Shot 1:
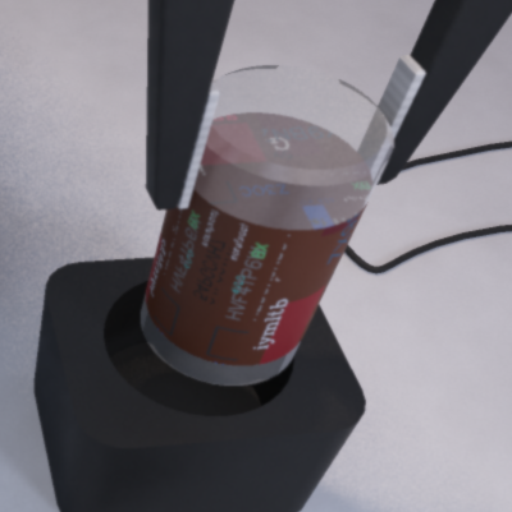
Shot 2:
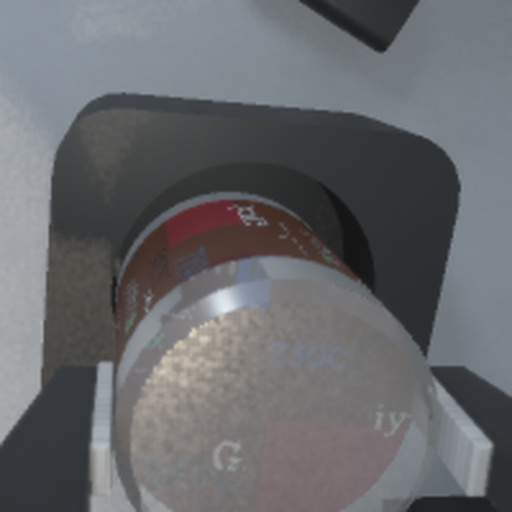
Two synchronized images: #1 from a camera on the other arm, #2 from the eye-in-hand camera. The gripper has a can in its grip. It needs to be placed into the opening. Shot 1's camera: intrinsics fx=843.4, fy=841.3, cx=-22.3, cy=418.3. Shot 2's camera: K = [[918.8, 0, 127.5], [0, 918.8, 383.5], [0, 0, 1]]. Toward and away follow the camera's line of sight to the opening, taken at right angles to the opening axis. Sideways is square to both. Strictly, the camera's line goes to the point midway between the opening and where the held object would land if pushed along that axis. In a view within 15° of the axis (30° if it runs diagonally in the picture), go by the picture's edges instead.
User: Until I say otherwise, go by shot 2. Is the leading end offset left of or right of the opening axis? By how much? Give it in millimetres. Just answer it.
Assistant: Left, 3.5 mm
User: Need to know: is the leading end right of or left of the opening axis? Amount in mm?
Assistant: Left, 3.5 mm
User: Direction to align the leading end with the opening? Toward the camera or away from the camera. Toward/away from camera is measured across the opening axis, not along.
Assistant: Away
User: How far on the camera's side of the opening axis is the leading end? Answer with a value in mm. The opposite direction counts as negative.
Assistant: 1.9
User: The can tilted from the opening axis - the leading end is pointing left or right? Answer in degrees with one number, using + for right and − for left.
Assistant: 0
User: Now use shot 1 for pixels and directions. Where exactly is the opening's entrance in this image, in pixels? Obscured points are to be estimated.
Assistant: (198, 341)
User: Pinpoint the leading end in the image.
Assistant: (216, 331)
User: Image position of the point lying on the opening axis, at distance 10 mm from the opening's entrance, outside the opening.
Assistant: (207, 313)
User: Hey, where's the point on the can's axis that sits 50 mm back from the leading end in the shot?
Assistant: (276, 165)
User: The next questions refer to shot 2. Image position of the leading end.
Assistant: (223, 299)
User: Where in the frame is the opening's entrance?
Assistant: (243, 295)
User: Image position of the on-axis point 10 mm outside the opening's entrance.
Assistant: (249, 311)
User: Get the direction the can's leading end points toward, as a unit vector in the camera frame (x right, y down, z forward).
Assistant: [-0.01, -0.36, 0.93]
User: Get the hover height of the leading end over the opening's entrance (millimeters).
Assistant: 3.4 mm
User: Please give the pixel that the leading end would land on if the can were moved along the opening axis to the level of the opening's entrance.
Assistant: (221, 294)
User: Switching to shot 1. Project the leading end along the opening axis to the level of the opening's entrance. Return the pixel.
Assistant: (213, 340)
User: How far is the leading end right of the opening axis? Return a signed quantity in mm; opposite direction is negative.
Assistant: 3.4
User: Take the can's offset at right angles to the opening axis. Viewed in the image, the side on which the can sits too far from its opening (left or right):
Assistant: Right
